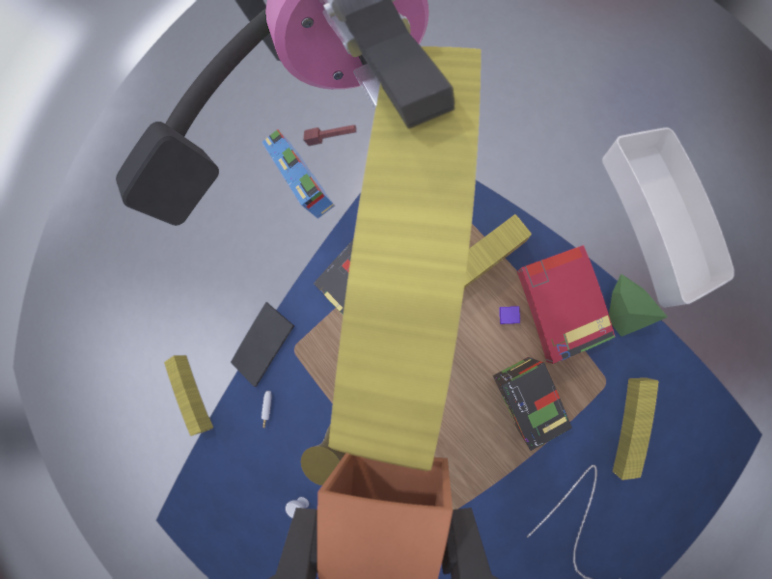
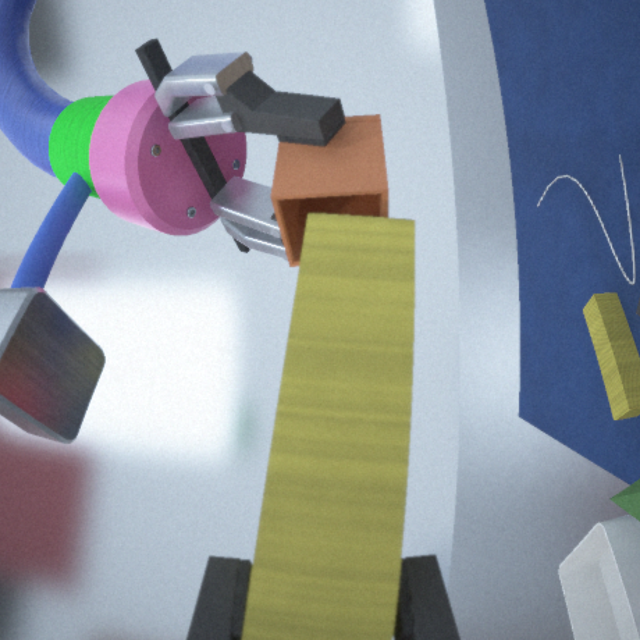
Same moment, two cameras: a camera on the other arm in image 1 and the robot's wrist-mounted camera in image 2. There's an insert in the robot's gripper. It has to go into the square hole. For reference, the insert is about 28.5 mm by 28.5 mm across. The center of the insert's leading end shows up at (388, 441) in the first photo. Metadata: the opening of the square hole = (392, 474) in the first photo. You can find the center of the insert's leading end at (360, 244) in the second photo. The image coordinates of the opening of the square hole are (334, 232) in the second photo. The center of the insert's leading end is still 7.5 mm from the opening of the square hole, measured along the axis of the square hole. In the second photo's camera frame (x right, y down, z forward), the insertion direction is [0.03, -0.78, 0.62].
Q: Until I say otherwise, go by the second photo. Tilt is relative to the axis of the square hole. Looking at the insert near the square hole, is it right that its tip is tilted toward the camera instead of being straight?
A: Yes
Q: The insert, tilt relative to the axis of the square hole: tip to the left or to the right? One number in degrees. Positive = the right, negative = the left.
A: 5
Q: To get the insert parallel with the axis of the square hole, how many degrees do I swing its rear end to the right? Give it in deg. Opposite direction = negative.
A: 5
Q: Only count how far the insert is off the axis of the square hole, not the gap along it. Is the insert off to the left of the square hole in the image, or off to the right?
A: It's off to the right.
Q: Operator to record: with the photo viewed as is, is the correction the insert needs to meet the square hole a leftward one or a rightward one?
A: Leftward
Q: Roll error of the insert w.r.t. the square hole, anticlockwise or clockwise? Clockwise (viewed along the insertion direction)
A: Clockwise
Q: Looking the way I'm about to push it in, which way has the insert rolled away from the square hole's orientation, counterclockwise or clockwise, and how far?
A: Clockwise, 4°.
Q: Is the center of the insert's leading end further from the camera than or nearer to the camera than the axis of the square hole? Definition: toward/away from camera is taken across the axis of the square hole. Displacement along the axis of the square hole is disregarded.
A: Nearer
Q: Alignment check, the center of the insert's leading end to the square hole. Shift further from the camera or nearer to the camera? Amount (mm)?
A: 3 mm further
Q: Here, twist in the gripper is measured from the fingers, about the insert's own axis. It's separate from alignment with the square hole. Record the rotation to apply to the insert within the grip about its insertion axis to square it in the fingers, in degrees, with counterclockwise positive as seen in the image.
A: -3°
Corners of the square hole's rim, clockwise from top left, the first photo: (354, 449), (442, 459), (444, 505), (327, 489)
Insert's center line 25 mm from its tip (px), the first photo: (400, 365)
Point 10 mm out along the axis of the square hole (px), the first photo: (395, 444)
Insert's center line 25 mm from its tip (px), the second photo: (354, 321)
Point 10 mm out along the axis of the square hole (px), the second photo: (334, 257)
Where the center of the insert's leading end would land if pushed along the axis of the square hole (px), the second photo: (360, 224)
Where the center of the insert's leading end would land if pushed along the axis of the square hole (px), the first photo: (386, 462)
